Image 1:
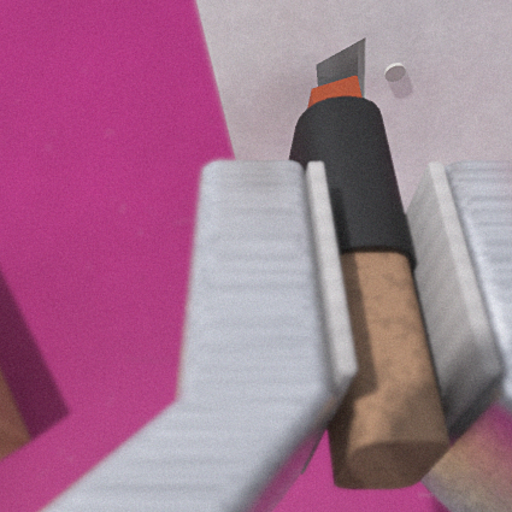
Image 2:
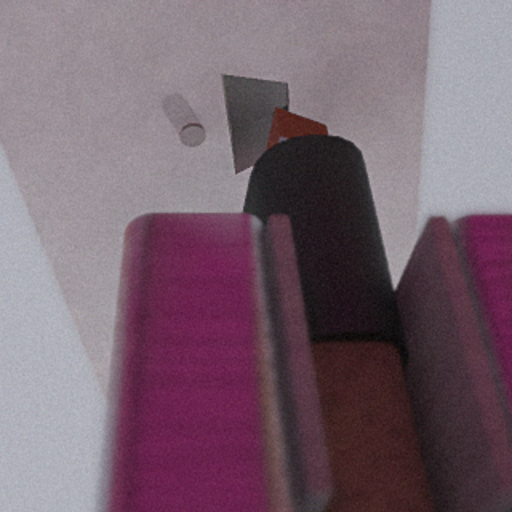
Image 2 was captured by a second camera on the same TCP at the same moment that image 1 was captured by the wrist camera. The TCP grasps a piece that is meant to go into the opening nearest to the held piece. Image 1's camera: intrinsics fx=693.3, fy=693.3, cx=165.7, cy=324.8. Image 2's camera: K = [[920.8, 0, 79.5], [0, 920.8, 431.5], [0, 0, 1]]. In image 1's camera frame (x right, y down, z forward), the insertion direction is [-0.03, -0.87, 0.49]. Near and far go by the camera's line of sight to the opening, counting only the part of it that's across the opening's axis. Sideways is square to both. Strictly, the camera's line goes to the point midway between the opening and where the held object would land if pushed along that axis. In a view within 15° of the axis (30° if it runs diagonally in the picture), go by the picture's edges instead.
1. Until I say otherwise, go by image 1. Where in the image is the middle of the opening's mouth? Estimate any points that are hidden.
(341, 82)
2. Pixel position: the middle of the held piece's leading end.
(326, 109)
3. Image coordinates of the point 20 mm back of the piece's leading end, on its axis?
(354, 274)
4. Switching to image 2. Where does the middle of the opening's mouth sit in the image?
(259, 121)
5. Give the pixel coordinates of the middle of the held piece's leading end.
(291, 151)
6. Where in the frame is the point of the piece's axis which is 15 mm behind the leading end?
(317, 308)
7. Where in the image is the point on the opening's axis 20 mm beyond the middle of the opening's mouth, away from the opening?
(281, 320)
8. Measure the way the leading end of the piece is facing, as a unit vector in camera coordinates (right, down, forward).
[0.00, -0.85, 0.52]
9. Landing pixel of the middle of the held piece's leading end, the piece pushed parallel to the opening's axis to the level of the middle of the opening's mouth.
(286, 120)
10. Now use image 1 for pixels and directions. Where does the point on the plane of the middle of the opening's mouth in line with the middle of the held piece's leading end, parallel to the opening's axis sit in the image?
(320, 84)
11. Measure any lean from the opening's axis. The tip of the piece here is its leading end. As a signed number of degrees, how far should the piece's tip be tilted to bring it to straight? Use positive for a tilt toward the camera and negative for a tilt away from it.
+2°
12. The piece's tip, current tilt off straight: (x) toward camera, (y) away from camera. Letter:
y
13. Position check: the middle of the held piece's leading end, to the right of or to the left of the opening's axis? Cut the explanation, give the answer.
left
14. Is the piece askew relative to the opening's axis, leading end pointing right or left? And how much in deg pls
1 degree right
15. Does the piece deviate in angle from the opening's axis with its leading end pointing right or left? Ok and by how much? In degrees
1 degree right
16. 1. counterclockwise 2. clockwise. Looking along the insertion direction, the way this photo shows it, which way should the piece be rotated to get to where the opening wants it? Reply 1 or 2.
1
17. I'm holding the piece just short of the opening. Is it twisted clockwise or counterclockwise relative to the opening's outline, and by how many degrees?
Clockwise, 15 degrees.
